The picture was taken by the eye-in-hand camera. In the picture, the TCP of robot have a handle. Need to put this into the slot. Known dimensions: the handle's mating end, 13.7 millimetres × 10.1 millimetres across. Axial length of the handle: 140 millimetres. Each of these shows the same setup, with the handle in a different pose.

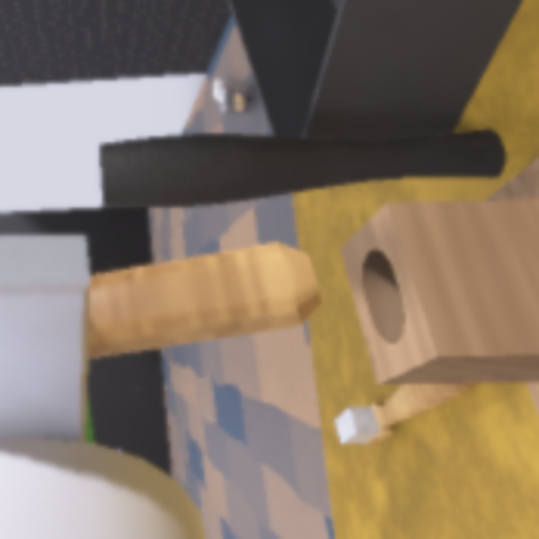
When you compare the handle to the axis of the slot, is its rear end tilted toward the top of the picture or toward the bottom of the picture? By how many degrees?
down, 8.5 deg
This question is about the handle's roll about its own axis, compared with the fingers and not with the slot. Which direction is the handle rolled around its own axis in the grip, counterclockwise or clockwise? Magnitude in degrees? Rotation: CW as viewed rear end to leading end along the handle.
clockwise, 28.5 deg
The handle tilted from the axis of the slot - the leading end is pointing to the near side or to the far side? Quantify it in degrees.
near side, 16.7 deg
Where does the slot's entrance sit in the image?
[382, 295]
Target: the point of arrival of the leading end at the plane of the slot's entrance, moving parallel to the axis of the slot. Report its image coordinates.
[382, 277]

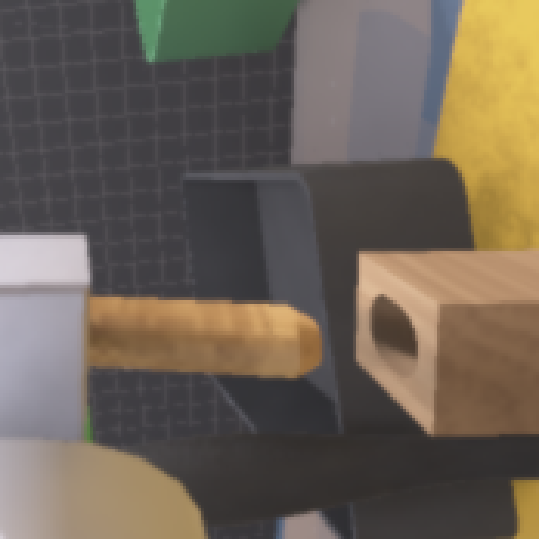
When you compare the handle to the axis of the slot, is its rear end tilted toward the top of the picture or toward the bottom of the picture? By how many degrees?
up, 3.7 deg
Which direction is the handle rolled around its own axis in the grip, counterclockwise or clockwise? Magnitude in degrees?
counterclockwise, 22.5 deg
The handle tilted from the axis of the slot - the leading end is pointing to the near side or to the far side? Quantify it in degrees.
near side, 7.5 deg
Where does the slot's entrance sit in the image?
[392, 335]
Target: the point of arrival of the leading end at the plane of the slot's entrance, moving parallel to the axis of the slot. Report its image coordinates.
[381, 340]

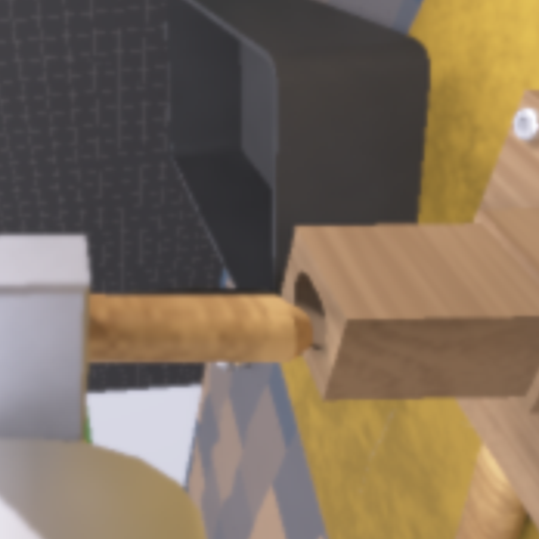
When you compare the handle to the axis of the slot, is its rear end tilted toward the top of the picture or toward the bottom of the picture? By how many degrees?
up, 1.2 deg
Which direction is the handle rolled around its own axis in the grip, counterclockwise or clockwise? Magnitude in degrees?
counterclockwise, 26.7 deg
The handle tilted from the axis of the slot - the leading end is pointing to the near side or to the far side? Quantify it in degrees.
far side, 0.9 deg
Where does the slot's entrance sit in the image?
[309, 309]
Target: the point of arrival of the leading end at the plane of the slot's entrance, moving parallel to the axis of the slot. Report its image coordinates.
[317, 328]

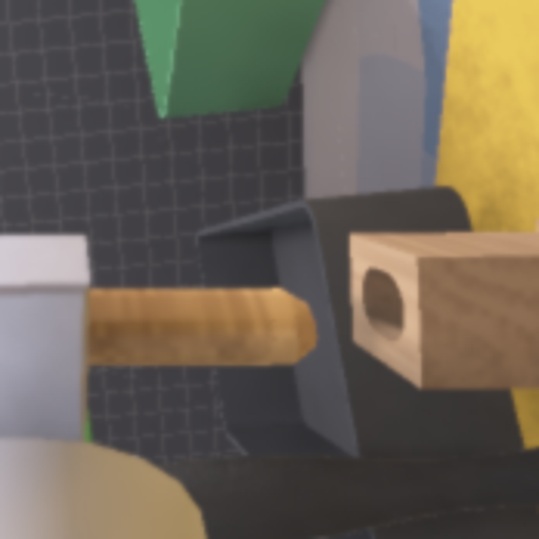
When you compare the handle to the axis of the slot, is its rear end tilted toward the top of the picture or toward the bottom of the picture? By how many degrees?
up, 0.1 deg
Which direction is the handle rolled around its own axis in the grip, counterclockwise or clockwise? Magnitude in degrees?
0.0 deg
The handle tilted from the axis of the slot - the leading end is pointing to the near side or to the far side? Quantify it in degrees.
near side, 0.4 deg
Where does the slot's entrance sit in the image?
[382, 303]
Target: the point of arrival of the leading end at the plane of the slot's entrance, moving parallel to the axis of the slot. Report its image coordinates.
[373, 324]

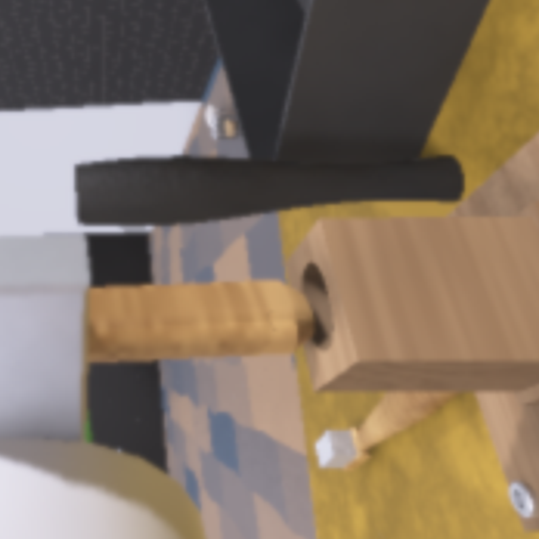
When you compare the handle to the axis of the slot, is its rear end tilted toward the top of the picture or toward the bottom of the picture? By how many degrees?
down, 2.3 deg
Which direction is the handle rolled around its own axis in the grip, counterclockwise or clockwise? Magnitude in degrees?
0.0 deg
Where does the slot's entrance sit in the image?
[316, 306]
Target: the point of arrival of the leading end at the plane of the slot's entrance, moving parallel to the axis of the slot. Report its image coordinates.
[306, 314]

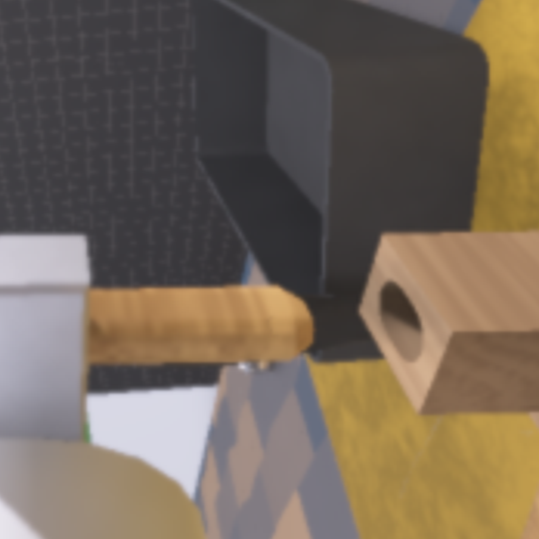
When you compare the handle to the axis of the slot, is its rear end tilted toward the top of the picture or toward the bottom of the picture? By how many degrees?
0.0 deg
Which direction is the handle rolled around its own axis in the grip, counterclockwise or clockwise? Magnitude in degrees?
0.0 deg
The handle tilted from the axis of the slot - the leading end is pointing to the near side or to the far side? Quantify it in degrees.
0.0 deg
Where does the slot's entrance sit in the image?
[399, 320]
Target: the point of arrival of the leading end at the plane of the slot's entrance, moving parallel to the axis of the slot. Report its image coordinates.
[399, 320]
